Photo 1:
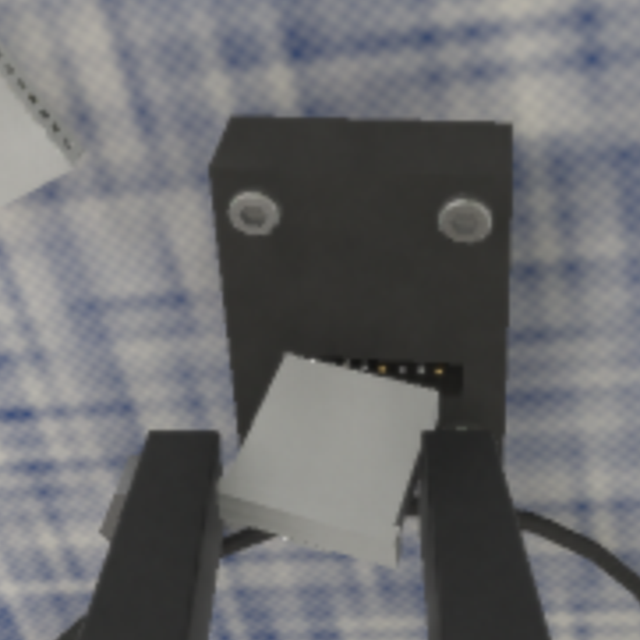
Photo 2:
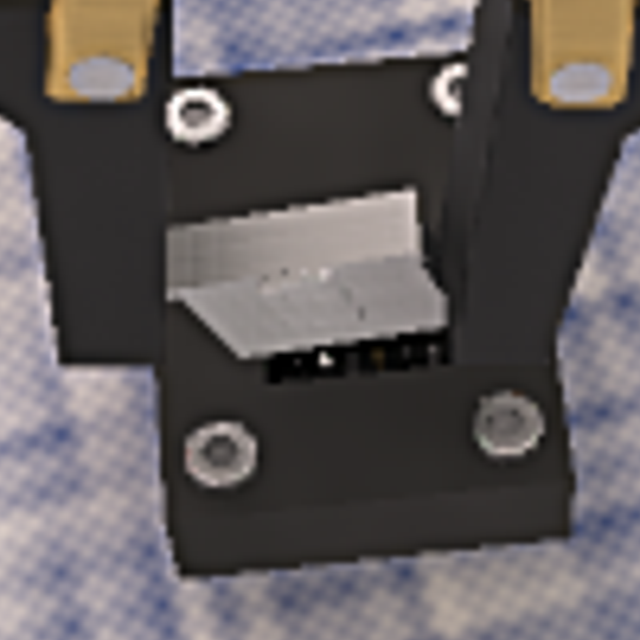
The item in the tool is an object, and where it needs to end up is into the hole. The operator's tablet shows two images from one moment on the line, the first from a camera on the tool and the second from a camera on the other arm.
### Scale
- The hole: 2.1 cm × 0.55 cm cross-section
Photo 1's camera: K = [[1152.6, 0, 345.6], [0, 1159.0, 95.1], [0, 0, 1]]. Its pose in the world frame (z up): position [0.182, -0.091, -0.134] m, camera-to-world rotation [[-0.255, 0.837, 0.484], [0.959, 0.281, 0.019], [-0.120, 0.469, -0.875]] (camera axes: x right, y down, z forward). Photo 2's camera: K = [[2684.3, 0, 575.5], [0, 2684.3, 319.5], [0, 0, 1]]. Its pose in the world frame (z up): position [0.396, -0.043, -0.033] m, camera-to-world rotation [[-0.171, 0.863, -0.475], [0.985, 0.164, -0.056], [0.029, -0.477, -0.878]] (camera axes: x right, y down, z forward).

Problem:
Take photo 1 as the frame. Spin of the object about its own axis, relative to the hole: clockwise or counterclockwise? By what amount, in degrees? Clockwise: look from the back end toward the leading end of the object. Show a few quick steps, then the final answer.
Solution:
Across its leading end, its midline runs from (288,364) to (439,401)
Matched to the hole, that would run from (288,365) to (439,400)
So it's rolled about 2° clockwise
Final answer: 2° clockwise
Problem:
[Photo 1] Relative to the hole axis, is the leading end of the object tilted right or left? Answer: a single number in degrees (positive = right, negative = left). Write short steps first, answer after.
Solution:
Leading end at (362,382)
20 mm back along its center line: (308,518)
If it were straight, that would be at (343,504)
The difference has a component of 33.0 px left
At about 8.73 px/mm, that's 33.0 / 8.73 = 3.8 mm
Its back end leans asin(3.8 / 20) = 11° that way, so its leading end points right
Final answer: 11
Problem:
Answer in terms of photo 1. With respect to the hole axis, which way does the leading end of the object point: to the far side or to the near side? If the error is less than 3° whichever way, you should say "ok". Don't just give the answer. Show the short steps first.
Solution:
If it were straight, the object would be seen about 42° from end-on
It's seen about 55° from end-on
Its back end leans 55 - 42 = 13° to the far side, so its leading end points to the near side
Final answer: near side
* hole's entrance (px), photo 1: (382,376)
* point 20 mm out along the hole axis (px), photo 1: (366,494)
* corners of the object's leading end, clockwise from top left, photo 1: (286,351), (439,389), (439,414), (289,376)
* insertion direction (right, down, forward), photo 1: [0.12, -0.47, 0.88]
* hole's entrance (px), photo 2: (378,345)
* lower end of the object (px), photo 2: (351,315)
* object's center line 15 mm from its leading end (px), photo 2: (308,265)
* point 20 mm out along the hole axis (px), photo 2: (369,235)
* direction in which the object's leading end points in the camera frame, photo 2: [0.16, 0.29, 0.94]
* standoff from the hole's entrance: 3.2 mm
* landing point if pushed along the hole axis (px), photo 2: (352,332)
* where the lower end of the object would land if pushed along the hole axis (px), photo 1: (365,366)
